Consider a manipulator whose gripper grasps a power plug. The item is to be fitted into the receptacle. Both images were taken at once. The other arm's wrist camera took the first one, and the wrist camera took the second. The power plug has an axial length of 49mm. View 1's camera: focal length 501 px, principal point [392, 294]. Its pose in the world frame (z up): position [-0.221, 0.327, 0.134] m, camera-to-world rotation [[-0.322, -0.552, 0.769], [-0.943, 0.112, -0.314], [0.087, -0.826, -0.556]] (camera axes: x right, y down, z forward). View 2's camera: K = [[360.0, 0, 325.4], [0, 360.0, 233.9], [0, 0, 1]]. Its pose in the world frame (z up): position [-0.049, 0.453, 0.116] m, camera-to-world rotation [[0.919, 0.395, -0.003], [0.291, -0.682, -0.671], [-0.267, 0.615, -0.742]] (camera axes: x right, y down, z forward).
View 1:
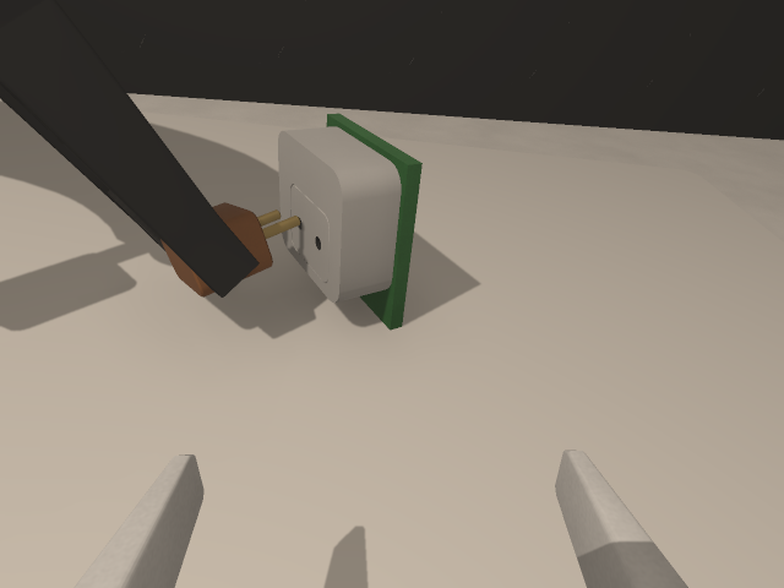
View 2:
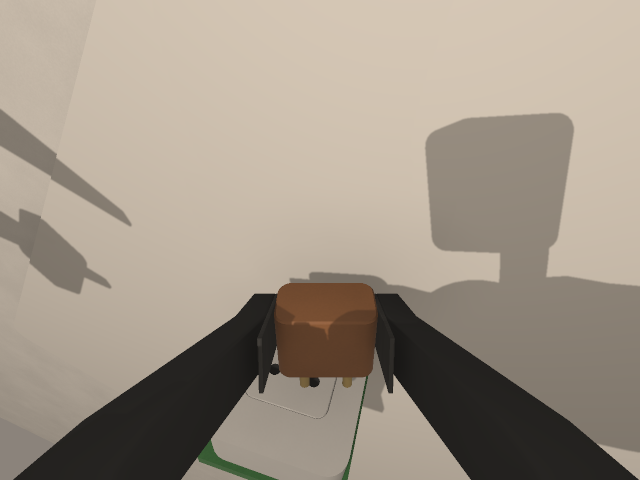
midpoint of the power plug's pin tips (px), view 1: [288, 216]
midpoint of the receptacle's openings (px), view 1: [308, 233]
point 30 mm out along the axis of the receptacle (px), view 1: [236, 246]
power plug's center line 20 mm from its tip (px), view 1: [245, 234]
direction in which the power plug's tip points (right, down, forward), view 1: [0.78, -0.43, 0.46]
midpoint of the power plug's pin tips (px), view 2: [325, 384]
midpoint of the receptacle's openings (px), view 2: [294, 375]
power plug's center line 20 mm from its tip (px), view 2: [325, 353]
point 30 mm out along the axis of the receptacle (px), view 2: [296, 338]
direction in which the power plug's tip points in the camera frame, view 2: [0.00, 0.87, 0.50]
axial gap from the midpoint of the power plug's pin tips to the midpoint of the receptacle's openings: 2.7 mm
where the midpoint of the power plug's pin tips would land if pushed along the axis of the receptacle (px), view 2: [325, 387]
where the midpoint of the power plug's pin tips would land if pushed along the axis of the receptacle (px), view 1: [294, 215]
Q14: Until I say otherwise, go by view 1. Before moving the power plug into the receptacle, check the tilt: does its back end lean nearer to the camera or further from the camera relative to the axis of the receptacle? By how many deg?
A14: 2° nearer
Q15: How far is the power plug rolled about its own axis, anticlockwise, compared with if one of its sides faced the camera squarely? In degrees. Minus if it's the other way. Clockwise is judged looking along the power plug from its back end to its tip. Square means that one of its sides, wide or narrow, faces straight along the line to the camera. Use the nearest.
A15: -16
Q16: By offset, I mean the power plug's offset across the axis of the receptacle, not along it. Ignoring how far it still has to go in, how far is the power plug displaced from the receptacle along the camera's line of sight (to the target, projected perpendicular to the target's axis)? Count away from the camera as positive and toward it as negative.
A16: +13.1 mm
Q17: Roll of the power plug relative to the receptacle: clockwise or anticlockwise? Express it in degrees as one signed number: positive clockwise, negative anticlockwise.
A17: -15
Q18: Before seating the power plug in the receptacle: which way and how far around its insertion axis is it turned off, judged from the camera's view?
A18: counterclockwise 15°
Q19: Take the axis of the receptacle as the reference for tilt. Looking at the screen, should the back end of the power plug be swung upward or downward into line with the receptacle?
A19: upward
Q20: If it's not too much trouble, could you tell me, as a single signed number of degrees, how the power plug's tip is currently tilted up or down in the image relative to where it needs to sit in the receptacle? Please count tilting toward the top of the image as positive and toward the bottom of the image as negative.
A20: +12°
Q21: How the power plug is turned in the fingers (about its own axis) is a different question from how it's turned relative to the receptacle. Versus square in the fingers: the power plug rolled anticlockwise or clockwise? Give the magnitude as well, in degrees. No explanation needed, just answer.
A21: 0°
